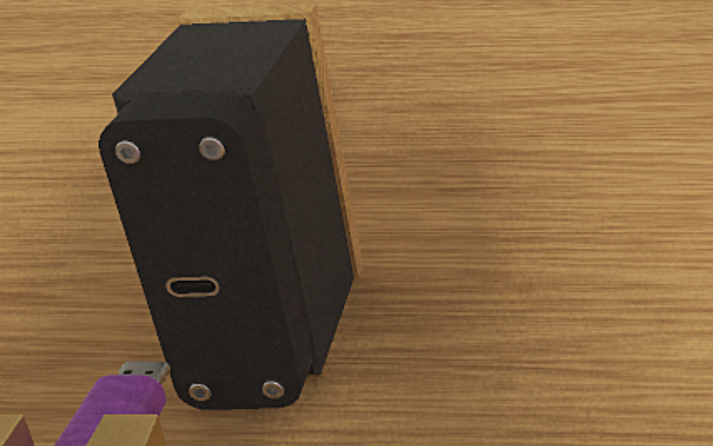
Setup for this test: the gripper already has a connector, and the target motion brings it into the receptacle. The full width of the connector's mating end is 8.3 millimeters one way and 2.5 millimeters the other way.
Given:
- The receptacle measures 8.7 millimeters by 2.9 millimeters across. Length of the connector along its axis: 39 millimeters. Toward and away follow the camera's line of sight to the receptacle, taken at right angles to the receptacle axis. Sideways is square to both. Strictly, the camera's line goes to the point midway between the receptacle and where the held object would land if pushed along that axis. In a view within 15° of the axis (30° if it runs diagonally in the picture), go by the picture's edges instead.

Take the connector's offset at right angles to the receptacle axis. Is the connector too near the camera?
No

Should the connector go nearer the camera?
Yes
